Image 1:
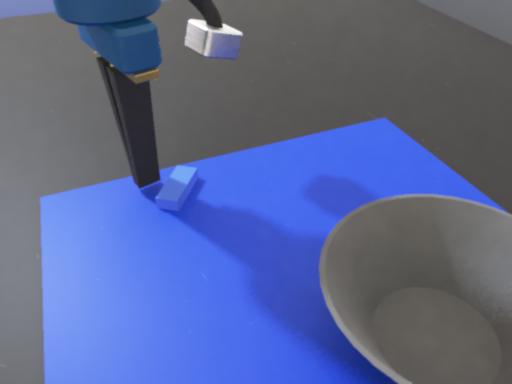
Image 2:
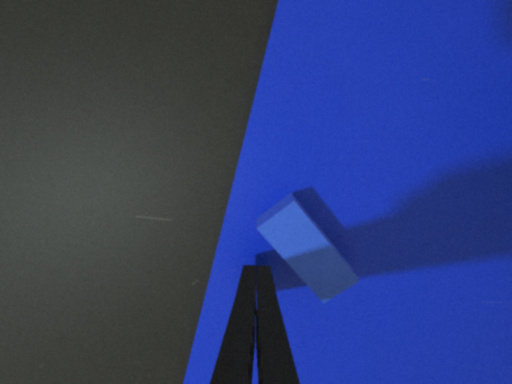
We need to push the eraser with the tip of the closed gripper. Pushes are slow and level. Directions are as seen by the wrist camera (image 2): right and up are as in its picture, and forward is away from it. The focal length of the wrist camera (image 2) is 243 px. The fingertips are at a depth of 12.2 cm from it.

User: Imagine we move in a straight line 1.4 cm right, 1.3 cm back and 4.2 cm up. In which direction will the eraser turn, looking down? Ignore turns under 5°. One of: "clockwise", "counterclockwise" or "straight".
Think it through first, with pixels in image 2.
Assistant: The push goes from [256, 284] to [287, 201].
In image 2, it goes mostly up.
The center of mass is at [307, 249].
The push's line passes left of the center of mass.
Pushing up, left of the center of mass, turns it clockwise.
Answer: clockwise
